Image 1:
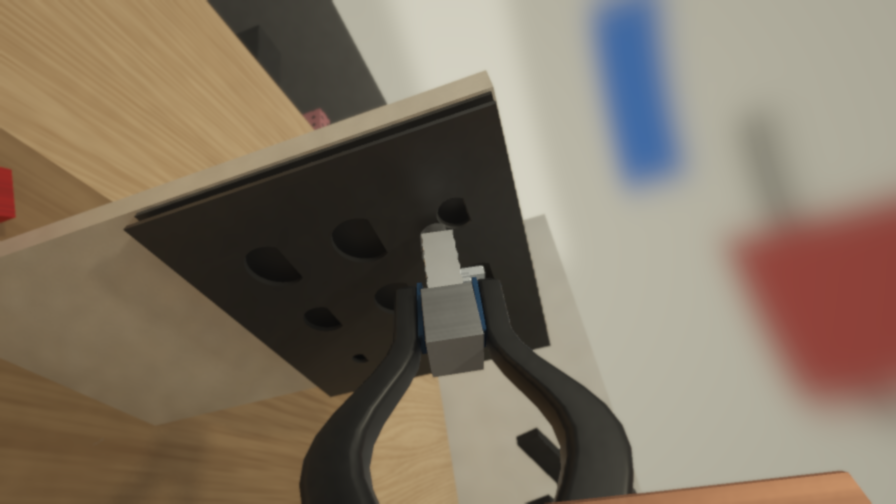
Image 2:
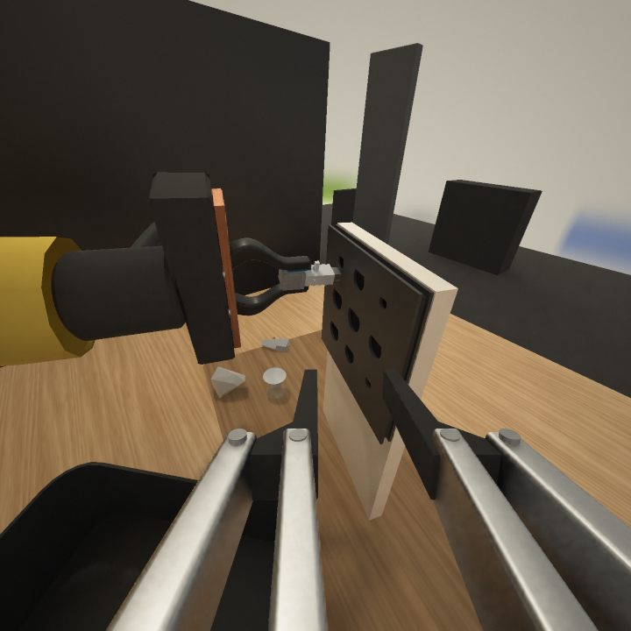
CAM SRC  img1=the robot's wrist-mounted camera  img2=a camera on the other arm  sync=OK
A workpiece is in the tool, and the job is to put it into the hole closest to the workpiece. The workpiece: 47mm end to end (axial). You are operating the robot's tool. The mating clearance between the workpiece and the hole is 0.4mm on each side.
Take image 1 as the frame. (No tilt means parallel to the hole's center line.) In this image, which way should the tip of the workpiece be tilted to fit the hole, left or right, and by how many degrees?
Right, 3 degrees
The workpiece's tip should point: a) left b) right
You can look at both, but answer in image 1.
b
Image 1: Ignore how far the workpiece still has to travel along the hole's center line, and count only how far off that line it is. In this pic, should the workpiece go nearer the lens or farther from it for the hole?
Nearer
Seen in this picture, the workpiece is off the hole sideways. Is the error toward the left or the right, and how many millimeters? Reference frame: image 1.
Toward the left, 7.4 mm
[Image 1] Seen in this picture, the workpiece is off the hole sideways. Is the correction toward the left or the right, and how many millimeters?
Toward the right, 7.4 mm
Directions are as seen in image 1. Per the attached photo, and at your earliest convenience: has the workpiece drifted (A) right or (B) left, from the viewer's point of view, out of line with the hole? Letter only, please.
B
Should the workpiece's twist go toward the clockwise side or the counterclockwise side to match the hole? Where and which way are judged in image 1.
counterclockwise
